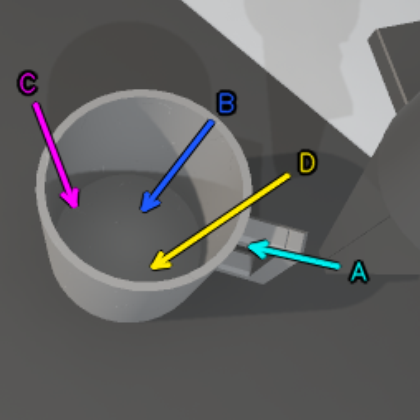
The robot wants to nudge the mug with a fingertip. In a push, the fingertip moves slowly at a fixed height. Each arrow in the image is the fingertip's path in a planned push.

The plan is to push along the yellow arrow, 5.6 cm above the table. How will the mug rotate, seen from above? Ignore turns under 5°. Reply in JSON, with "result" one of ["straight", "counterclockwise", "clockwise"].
{"result": "clockwise"}

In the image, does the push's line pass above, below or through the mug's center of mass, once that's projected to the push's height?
Below it

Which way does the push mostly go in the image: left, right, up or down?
left
